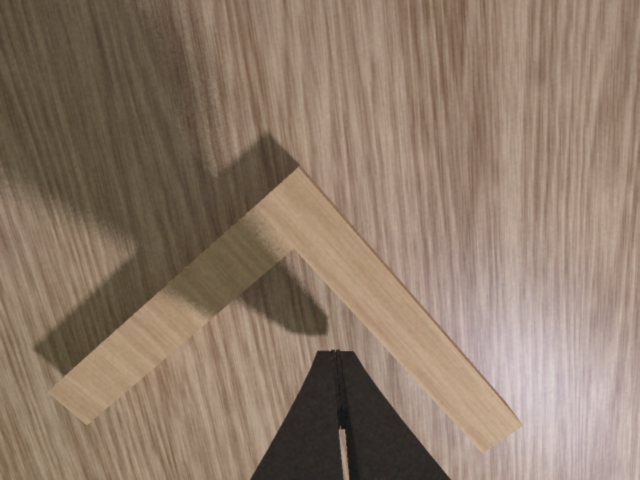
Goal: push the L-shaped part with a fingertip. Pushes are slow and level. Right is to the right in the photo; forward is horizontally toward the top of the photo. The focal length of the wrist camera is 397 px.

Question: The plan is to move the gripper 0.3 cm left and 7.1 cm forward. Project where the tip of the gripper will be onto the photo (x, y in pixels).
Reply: (328, 177)

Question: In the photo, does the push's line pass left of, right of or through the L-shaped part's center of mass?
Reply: Right of it

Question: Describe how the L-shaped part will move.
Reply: It slides, and turns counterclockwise by about 25° (seen from above).

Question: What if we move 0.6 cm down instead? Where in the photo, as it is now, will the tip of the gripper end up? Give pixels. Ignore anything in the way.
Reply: (334, 350)

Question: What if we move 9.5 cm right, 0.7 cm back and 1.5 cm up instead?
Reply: (596, 395)

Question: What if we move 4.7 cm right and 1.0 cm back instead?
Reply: (452, 379)

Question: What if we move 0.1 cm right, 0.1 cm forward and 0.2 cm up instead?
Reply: (338, 358)
